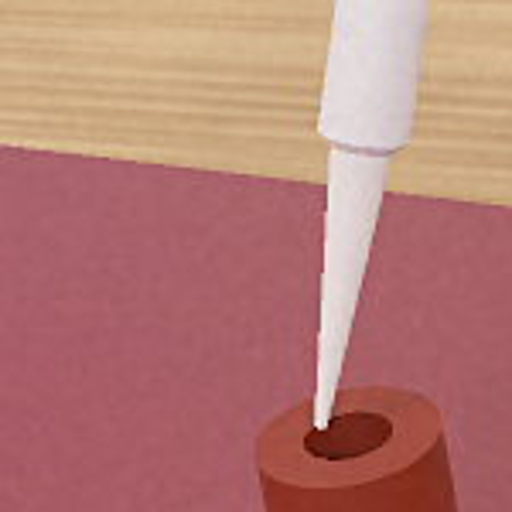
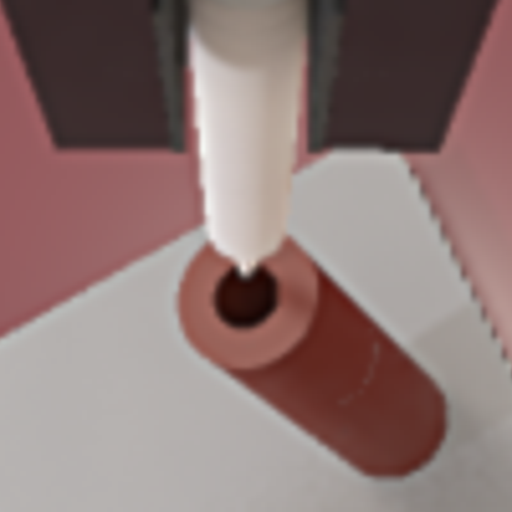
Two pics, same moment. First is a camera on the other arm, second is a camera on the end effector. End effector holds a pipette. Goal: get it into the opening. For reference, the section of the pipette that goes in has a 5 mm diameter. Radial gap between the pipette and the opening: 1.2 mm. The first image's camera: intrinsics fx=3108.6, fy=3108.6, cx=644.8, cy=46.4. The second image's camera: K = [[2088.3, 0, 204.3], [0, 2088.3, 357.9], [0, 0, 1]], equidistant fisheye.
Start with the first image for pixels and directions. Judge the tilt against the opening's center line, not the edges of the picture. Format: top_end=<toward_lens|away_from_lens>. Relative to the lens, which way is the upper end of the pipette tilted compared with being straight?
top_end=away_from_lens
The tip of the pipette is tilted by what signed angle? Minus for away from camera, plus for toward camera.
+10°
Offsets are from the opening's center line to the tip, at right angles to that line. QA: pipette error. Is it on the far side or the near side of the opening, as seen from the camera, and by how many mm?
Far side, 1.9 mm
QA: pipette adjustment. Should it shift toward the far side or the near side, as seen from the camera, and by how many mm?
Near side, 1.9 mm
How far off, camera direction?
1.9 mm too far from the camera.
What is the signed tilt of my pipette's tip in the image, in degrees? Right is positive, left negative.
-18°
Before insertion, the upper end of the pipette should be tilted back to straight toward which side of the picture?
Left
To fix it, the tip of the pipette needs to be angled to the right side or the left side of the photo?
It needs to be angled to the right side.
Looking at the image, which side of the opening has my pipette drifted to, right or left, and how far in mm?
Left, 2.0 mm
